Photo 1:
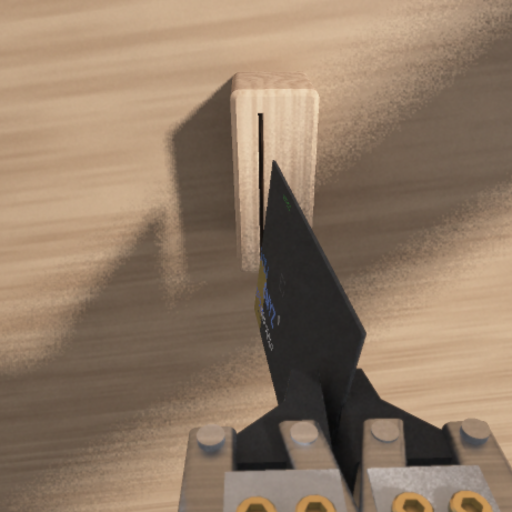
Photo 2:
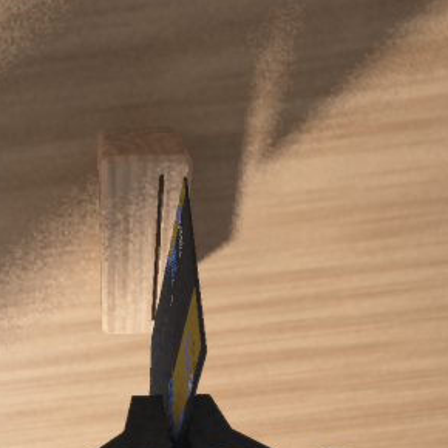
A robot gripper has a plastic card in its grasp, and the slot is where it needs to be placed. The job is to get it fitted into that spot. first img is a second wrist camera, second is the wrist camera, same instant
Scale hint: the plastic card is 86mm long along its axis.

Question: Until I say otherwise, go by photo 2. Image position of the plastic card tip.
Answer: [167, 264]

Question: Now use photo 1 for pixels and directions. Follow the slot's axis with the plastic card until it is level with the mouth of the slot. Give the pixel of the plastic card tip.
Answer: [261, 214]

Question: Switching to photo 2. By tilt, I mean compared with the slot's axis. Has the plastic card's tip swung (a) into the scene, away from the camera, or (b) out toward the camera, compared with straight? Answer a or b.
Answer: a

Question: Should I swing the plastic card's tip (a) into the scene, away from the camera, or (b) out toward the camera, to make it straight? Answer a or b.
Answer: b

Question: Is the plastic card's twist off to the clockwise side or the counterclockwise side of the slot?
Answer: clockwise

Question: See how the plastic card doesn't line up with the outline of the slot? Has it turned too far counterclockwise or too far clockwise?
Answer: clockwise

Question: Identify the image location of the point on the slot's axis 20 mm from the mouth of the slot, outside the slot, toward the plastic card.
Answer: [164, 281]

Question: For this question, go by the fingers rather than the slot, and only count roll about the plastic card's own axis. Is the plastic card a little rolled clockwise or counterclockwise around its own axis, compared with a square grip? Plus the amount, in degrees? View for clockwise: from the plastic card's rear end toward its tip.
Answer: Clockwise, 6°

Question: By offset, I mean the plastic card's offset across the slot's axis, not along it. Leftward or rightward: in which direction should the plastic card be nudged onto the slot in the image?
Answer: Leftward

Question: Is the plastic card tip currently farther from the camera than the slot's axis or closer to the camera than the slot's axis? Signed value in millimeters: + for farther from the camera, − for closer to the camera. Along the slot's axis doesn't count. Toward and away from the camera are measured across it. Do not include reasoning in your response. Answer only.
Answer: -7.2

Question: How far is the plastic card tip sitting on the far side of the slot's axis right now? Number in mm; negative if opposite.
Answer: -7.2

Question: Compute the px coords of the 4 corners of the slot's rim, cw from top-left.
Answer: [159, 177], [164, 177], [156, 318], [151, 318]

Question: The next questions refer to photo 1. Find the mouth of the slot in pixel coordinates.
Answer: [261, 194]

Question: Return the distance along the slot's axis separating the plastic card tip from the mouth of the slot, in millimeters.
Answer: 22.9 mm

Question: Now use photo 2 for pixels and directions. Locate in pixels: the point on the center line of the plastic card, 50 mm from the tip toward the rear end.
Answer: [168, 358]

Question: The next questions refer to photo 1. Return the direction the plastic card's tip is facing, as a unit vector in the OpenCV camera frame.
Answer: [-0.17, -0.61, 0.78]

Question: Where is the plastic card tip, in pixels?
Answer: [263, 241]

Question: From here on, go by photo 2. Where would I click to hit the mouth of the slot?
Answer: [157, 254]

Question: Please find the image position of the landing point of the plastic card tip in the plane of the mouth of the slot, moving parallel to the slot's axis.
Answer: [158, 233]

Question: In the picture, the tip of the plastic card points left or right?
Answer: right

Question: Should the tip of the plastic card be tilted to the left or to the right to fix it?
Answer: The tip should be tilted to the left.
